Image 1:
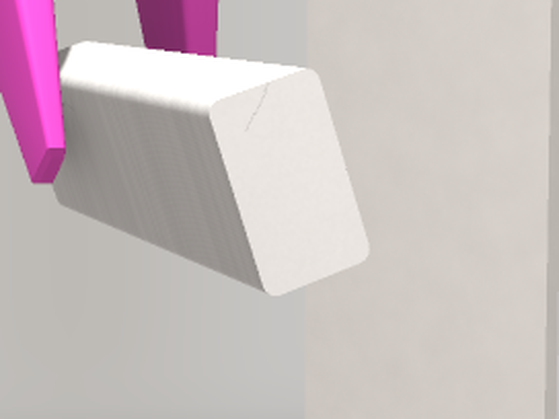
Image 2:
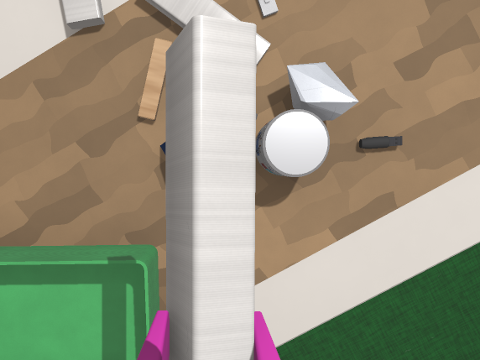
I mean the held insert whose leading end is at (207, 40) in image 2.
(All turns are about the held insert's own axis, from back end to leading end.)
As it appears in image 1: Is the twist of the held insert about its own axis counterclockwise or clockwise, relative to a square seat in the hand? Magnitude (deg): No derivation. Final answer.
counterclockwise, 20 degrees

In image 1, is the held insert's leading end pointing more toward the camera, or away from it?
toward

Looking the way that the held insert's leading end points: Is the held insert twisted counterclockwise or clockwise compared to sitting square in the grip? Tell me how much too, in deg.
clockwise, 20 degrees

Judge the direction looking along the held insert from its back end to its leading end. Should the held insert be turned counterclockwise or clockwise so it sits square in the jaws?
counterclockwise
